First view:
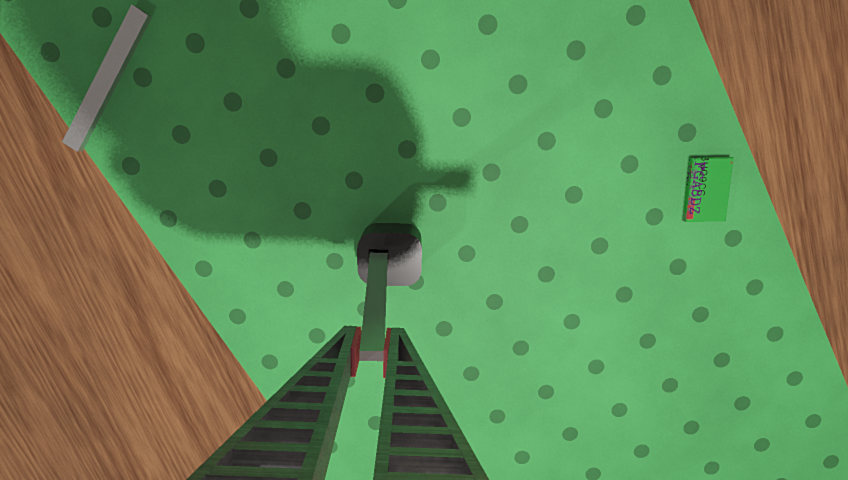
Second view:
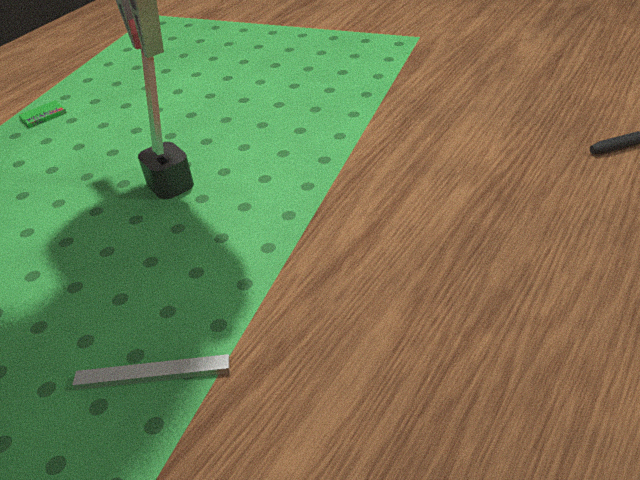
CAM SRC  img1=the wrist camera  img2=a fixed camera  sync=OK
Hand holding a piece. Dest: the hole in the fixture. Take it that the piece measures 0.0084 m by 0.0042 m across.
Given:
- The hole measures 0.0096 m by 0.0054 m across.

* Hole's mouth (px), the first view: [378, 254]
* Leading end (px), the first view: [378, 256]
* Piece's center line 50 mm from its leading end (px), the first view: [374, 314]
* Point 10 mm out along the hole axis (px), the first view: [377, 260]
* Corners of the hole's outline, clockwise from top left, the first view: [368, 249], [388, 249], [388, 260], [368, 259]
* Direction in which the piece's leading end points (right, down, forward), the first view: [-0.04, -0.42, 0.91]
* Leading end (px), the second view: [158, 151]
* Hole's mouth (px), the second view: [162, 160]
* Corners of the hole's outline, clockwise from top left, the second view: [155, 159], [162, 155], [169, 161], [161, 165]
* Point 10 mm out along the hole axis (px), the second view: [158, 147]
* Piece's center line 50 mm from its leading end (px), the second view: [149, 76]
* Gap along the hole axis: 6.8 mm
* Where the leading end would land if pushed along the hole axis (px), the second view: [160, 160]
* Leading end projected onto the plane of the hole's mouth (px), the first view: [379, 253]
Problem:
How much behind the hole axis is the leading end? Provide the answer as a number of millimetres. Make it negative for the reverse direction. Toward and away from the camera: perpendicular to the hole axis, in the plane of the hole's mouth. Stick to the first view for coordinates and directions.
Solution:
-0.9
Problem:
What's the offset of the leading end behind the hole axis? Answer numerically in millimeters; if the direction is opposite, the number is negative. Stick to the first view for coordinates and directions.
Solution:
-0.9
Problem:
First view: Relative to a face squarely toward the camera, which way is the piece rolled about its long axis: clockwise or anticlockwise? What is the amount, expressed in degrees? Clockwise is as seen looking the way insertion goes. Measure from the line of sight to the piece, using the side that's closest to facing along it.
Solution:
Anticlockwise, 3 degrees
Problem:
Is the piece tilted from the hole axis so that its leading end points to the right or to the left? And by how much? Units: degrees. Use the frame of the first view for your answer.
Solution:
Left, 5 degrees
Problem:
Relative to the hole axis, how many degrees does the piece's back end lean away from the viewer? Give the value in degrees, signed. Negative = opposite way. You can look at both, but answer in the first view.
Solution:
10
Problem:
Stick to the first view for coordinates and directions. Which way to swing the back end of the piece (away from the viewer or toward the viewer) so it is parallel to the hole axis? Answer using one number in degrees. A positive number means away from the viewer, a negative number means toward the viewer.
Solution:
-10
